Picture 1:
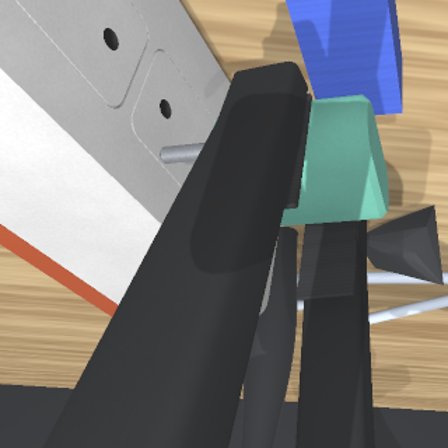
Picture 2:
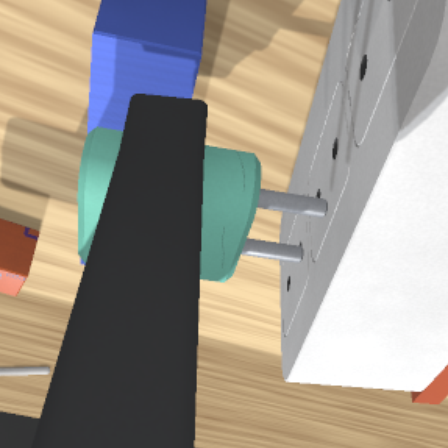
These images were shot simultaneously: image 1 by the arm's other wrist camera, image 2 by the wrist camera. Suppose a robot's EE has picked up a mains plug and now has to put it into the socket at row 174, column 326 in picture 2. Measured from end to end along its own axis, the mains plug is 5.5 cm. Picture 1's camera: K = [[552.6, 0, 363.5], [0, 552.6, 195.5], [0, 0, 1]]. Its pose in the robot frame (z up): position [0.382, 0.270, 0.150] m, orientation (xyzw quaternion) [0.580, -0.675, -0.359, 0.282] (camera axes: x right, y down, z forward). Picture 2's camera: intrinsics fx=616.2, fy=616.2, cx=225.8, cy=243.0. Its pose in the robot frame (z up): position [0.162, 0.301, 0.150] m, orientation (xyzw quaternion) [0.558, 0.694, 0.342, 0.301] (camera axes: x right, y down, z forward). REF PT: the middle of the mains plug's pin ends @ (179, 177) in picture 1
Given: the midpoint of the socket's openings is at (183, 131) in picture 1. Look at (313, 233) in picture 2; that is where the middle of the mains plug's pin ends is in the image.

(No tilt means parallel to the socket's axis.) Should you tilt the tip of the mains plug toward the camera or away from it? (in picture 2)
toward

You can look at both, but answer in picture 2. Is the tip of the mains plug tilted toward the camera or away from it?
away

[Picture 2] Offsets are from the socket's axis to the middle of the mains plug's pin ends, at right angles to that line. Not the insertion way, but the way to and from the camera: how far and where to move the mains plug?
11.3 mm farther from the camera

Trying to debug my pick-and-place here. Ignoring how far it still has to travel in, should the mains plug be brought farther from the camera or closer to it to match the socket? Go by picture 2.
Farther

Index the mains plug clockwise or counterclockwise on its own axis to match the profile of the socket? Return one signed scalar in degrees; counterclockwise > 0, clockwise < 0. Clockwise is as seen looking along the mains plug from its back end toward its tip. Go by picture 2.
0

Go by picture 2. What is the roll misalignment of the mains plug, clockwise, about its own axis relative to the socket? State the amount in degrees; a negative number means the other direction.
0
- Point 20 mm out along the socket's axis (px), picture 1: (245, 120)
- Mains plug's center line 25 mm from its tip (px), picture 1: (268, 169)
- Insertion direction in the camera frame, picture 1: [-0.96, 0.13, 0.23]
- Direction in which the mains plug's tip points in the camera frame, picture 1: [-0.98, 0.08, 0.16]
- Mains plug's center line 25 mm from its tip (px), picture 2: (210, 217)
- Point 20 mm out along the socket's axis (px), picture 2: (249, 167)
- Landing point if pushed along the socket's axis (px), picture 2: (329, 234)
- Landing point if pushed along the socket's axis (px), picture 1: (166, 179)

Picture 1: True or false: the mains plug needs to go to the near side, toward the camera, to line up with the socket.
False

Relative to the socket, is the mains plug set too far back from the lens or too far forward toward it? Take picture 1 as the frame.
Too far forward toward the lens, 13.6 mm.
